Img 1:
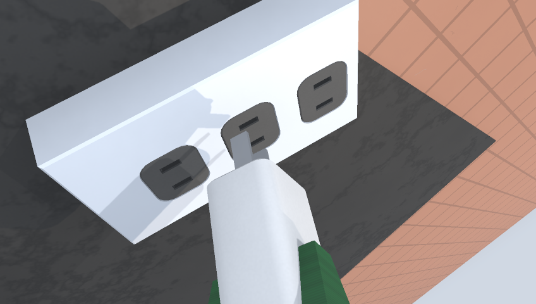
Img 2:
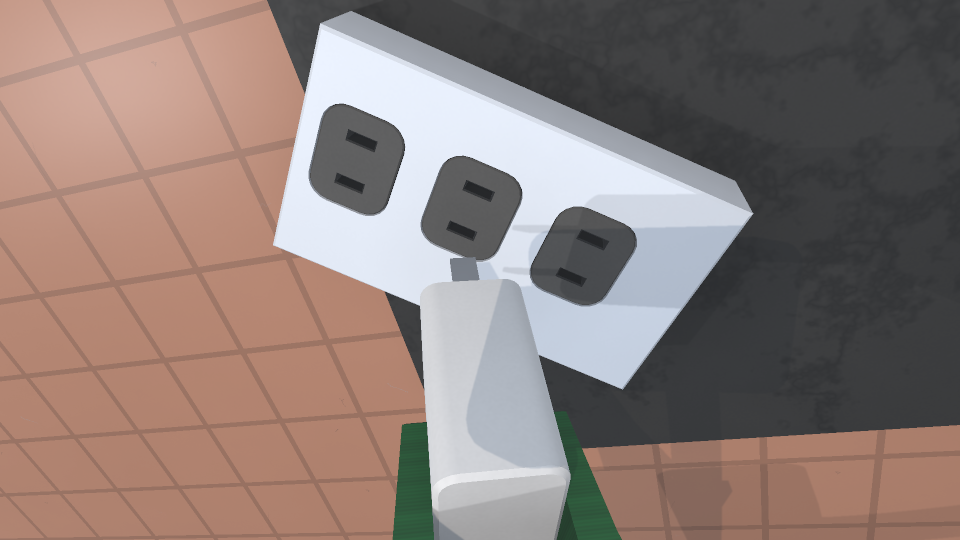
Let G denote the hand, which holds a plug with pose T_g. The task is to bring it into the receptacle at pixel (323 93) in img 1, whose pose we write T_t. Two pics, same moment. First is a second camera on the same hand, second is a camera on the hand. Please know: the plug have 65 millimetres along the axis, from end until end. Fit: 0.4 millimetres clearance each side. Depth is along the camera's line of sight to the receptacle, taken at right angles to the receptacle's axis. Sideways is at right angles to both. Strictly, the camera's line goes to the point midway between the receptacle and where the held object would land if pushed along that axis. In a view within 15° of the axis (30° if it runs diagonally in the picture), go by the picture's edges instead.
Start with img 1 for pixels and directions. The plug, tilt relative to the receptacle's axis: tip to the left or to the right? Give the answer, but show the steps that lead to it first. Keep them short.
Tip at x=249, y=143
50 mm back along its center line: x=278, y=288
If it were straight, that would be at x=330, y=268
The difference has a component of 51.7 px to the left
At about 3.6 px/mm, that's 51.7 / 3.6 = 14.4 mm
Its rear end leans asin(14.4 / 50) = 17° that way, so its tip points to the right
=> right
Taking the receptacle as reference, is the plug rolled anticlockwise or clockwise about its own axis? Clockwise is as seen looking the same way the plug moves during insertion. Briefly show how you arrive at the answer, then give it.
Across its tip, its midline runs from x=241, y=147 to x=256, y=139
Matched to the receptacle, that would run from x=240, y=146 to x=258, y=141
So it's rolled about 19° anticlockwise
=> anticlockwise
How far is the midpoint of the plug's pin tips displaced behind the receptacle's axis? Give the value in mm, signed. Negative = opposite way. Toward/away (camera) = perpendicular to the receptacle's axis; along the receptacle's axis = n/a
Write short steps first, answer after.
Img 1: tip at x=249, y=143, receptacle at x=323, y=93
Img 2: tip at x=462, y=278, receptacle at x=355, y=162
Let g be the gap along the axis, d the offset away from img 1's camera, and s the offset to the right in img 1
s ≈ -32.4 mm
In img 1 it looks -4.0 mm out along the axis: 0.83 g + 0.56 d + 0.06 s = -4.0
In img 2 it looks 2.9 mm out along the axis: 0.49 g - 0.68 d + 0.55 s = 2.9
Solving: g = 12.2 mm, d = -21.7 mm
=> -21.7
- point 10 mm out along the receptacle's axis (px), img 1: x=337, y=110
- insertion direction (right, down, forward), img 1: [-0.48, -0.70, 0.54]
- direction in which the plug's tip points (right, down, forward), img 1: [-0.18, -0.80, 0.58]
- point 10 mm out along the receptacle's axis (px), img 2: x=341, y=177
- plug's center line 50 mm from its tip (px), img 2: x=487, y=446
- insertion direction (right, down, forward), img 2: [0.16, -0.51, 0.84]
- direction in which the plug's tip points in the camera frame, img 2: [-0.12, -0.63, 0.77]
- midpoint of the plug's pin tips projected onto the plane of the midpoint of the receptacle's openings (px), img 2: x=470, y=255
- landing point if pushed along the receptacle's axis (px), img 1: x=233, y=120
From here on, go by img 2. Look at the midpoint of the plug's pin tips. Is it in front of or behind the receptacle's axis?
behind
